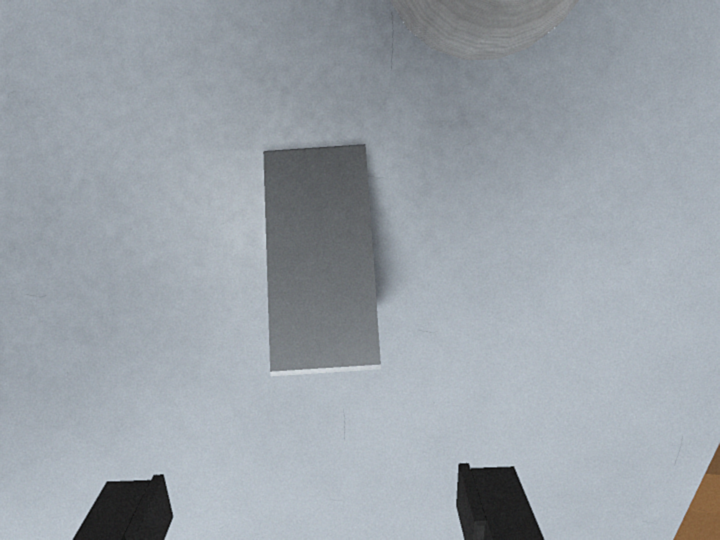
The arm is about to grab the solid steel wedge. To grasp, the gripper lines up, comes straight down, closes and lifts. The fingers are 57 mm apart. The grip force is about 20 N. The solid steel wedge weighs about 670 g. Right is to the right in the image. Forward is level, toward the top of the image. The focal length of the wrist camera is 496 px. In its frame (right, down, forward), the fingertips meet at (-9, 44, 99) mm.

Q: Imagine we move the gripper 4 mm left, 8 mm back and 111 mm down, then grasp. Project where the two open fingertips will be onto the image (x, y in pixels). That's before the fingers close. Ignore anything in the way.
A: (254, 294) and (392, 290)

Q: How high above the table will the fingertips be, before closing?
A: 23 mm

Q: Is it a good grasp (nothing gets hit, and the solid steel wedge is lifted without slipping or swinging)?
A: Yes

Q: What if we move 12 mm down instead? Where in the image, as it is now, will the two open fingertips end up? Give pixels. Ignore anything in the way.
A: (187, 452) and (445, 442)

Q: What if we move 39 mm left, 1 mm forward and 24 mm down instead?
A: (37, 415) and (275, 406)

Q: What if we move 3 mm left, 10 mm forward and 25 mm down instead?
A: (184, 378) and (425, 369)

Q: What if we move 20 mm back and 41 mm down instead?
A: (227, 433) and (423, 426)

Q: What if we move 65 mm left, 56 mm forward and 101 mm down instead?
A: (53, 139) and (220, 134)
